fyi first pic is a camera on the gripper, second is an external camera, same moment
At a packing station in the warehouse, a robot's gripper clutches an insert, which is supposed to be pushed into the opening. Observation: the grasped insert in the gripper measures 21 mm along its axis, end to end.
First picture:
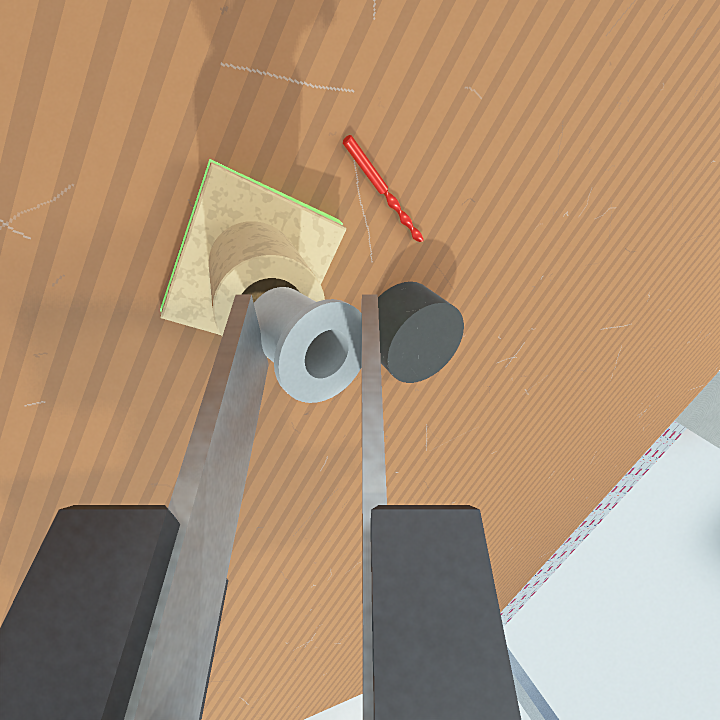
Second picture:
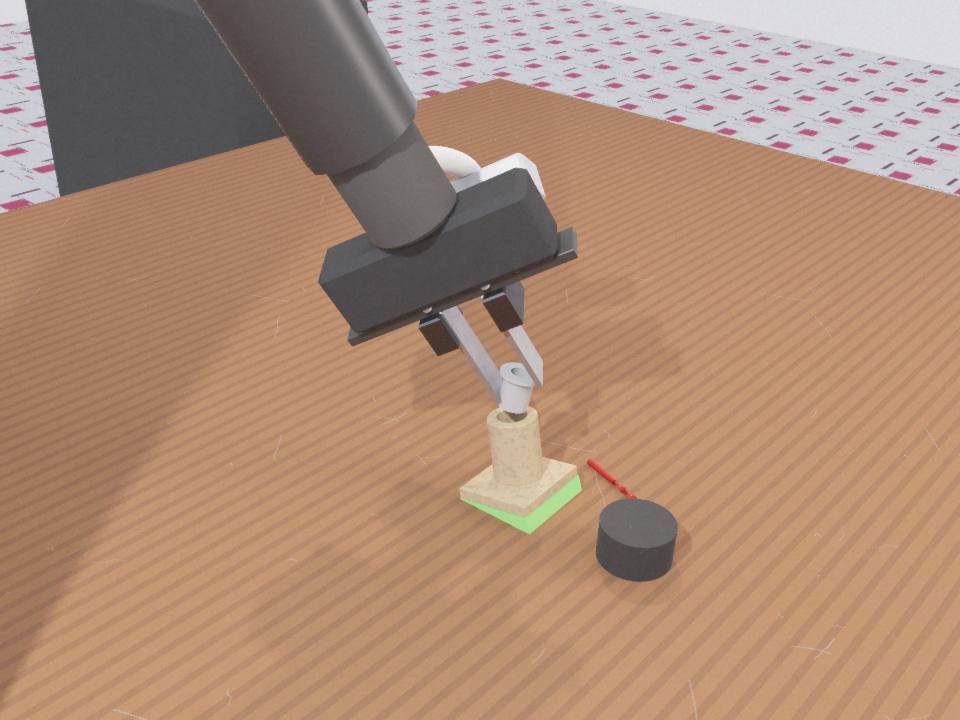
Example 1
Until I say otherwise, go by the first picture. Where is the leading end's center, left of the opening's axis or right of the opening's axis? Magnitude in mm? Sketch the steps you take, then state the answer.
Leading end at (279, 320), opening at (271, 310)
Gap along the axis ≈ 6.7 mm
Pushed straight in, it lands at (274, 310)
Its miss has a component of 3.0 px right
Scale that way ≈ 3.82 px/mm
Offset = 3.0 / 3.82 = 0.8 mm
Answer: 0.8 mm right
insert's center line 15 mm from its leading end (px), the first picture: (311, 343)
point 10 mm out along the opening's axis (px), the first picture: (277, 326)
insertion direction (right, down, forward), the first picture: [-0.32, -0.49, 0.81]
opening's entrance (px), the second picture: (512, 415)
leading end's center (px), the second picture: (512, 405)
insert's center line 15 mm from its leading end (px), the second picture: (518, 382)
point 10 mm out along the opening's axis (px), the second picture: (510, 400)
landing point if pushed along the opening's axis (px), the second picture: (513, 415)
